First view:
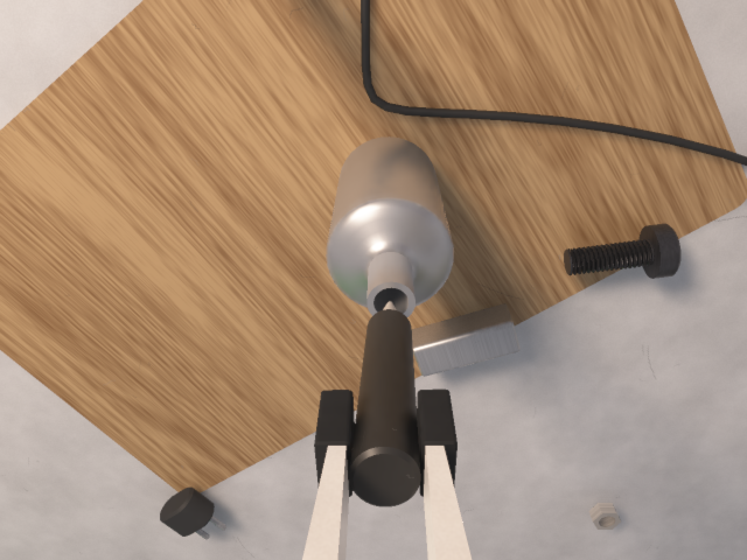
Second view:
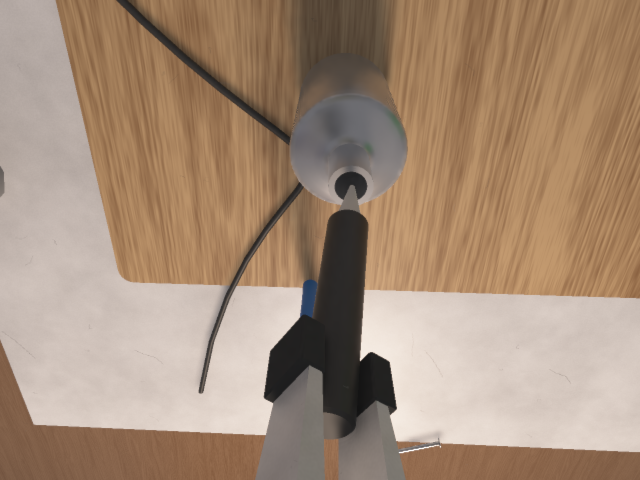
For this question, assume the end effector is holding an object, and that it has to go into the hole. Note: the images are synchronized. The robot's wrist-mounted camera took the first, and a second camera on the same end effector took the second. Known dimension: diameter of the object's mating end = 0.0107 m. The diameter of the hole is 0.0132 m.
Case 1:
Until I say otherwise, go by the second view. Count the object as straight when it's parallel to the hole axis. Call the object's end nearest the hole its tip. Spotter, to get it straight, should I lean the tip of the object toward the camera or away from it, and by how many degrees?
Away from the camera, 9°

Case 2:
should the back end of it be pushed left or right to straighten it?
right

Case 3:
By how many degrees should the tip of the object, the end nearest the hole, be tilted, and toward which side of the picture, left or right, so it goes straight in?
6° to the left
